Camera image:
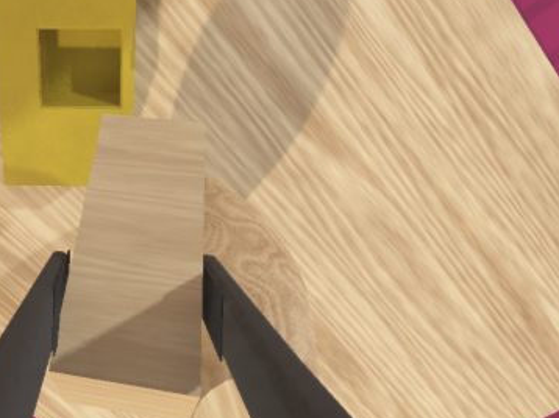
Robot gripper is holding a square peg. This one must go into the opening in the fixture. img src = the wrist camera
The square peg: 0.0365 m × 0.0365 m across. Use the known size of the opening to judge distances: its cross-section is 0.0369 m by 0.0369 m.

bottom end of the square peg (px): [151, 148]
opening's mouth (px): [80, 69]
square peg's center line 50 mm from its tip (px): [137, 277]
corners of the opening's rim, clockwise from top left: [38, 28], [120, 29], [120, 107], [41, 106]
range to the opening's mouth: 21.5 cm
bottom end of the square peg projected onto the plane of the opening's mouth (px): [146, 110]

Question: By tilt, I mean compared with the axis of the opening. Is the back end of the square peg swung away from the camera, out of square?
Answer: Yes

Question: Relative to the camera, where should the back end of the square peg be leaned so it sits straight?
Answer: Toward the camera

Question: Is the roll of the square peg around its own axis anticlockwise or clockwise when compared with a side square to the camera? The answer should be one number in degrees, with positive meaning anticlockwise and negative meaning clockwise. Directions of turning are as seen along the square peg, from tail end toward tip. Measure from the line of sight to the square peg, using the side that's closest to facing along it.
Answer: +2

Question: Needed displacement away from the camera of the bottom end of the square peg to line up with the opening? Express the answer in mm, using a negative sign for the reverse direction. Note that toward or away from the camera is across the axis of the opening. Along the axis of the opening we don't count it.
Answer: -19

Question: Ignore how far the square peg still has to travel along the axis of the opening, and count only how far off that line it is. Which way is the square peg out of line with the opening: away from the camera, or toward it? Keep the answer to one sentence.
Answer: It is out of line away from the camera.

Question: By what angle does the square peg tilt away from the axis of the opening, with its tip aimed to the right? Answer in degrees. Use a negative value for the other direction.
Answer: +6
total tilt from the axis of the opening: 30°
